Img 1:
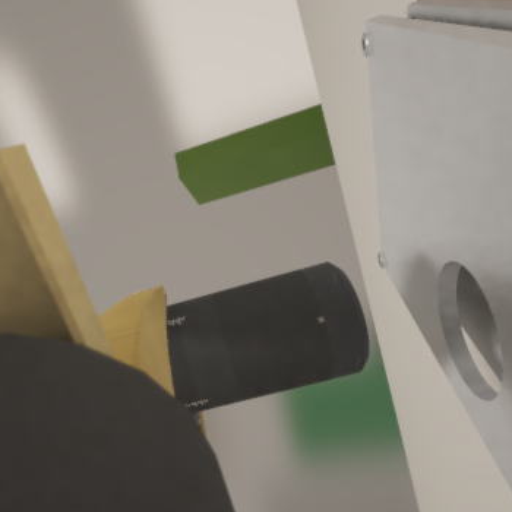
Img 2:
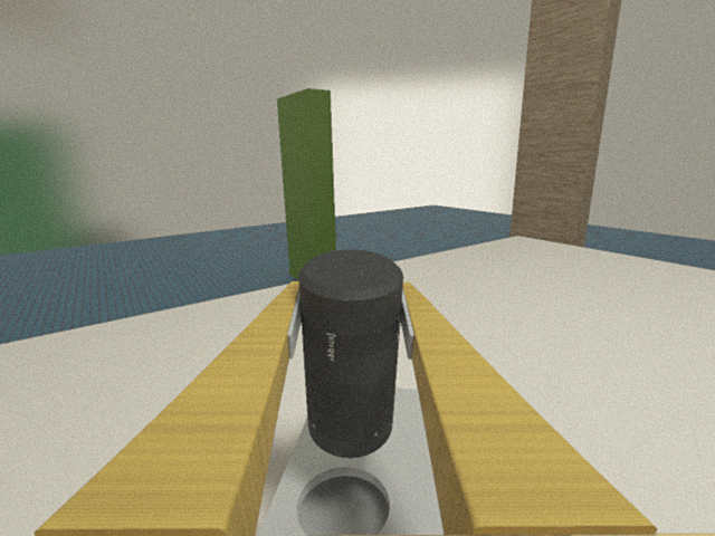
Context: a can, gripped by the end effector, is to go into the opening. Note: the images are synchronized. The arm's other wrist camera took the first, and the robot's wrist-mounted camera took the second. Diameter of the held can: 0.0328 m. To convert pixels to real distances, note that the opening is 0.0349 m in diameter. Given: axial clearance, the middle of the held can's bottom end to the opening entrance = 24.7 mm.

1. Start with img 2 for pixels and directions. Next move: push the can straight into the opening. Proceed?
Not yet. Tilt the can's rear end 10° farther from the camera, pivoting on its leading end. Move the can 3.7 mm left and 12.7 mm closer to the camera. Then slide it straight in.
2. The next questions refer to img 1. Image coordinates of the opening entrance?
(465, 330)
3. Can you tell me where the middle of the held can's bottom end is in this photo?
(347, 315)
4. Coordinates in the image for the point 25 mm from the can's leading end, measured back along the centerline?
(261, 337)
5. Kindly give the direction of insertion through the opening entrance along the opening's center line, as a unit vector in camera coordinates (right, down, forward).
[0.94, -0.21, -0.28]
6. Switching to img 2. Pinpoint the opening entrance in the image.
(343, 503)
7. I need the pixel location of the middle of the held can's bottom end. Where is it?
(350, 424)
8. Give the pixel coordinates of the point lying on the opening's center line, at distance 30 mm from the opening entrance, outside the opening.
(340, 436)
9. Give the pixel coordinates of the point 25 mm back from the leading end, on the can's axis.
(350, 374)
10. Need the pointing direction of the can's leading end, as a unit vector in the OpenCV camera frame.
[-0.01, 0.90, 0.44]
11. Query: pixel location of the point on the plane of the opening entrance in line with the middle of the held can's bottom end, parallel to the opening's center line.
(351, 475)
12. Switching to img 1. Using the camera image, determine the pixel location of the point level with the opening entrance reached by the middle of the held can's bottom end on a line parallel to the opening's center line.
(443, 296)
